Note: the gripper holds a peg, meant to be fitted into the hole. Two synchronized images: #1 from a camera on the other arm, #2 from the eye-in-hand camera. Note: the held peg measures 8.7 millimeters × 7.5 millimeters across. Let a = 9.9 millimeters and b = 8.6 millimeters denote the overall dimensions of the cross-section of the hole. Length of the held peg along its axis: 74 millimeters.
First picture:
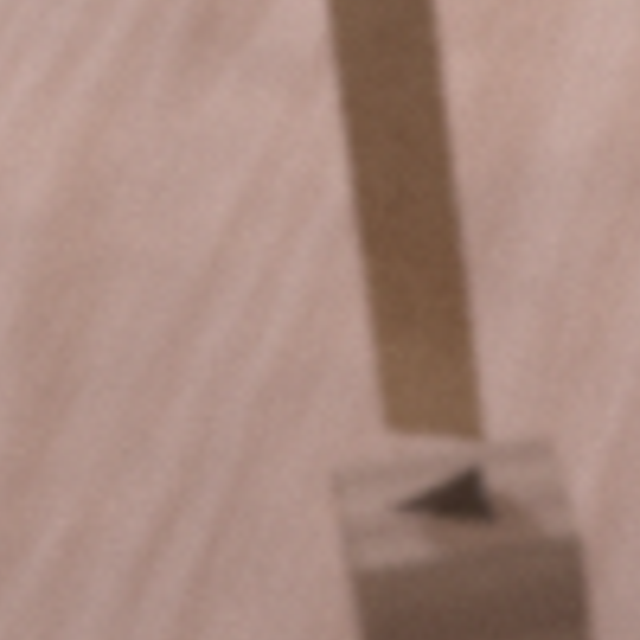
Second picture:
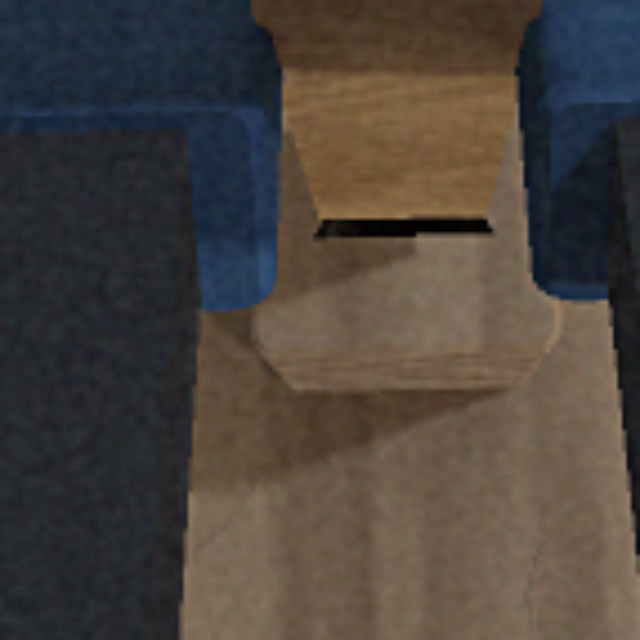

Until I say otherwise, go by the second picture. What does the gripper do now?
It's lined up and straight, so slide it straight in.
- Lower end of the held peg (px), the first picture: [446, 421]
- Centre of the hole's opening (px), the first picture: [454, 499]
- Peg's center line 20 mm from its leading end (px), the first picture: [418, 188]
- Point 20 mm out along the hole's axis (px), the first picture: [425, 273]
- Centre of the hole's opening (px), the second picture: [402, 183]
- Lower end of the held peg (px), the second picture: [402, 169]
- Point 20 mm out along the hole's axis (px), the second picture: [401, 129]
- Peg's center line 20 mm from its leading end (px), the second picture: [400, 112]
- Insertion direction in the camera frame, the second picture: [0.00, 0.26, 0.97]
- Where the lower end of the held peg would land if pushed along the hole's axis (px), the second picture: [402, 186]
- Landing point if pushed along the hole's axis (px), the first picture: [456, 498]
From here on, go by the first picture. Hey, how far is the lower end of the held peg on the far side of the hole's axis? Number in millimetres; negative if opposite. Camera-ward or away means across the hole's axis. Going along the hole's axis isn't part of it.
0.0
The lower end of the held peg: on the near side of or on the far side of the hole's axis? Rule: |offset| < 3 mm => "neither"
neither
